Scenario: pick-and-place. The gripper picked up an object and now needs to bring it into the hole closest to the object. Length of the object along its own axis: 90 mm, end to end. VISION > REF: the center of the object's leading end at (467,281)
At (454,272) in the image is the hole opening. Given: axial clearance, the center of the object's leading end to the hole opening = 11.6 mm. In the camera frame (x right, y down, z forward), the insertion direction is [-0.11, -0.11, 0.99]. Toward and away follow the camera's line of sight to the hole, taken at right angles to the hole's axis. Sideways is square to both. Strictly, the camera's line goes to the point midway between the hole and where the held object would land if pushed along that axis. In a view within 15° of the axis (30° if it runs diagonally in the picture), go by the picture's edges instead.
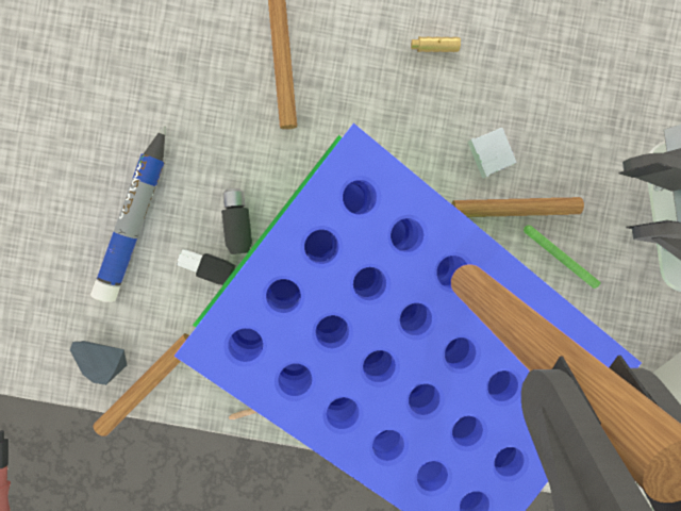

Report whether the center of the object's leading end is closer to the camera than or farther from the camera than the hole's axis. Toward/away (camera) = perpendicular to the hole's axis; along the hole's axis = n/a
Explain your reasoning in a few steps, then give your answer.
Tip at (467,281), hole at (454,272)
Gap along the axis ≈ 11.6 mm
Pushed straight in, it lands at (455,276)
Its miss has a component of 3.1 px farther from the camera
Scale that way ≈ 2.53 px/mm
Offset = 3.1 / 2.53 = 1.2 mm
Answer: farther
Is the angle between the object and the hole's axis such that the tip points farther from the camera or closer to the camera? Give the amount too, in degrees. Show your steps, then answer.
Tip at (467,281)
50 mm back along its center line: (545,350)
If it were straight, that would be at (549,314)
The difference has a component of 13.1 px farther from the camera
At about 3.77 px/mm, that's 13.1 / 3.77 = 3.5 mm
Its tail end leans asin(3.5 / 50) = 4° that way, so its tip points closer to the camera
Answer: closer, 4°
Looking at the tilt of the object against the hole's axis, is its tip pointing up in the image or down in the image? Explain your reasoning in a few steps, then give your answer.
Tip at (467,281)
50 mm back along its center line: (545,350)
If it were straight, that would be at (549,314)
The difference has a component of 35.3 px down in the image
At about 4.1 px/mm, that's 35.3 / 4.1 = 8.6 mm
Its tail end leans asin(8.6 / 50) = 10° that way, so its tip points up in the image
Answer: up
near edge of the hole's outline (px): (439,266)
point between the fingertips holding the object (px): (575,376)
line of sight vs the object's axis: 30°
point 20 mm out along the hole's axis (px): (475,281)
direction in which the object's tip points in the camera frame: [-0.11, -0.29, 0.95]
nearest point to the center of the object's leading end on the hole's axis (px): (466,277)
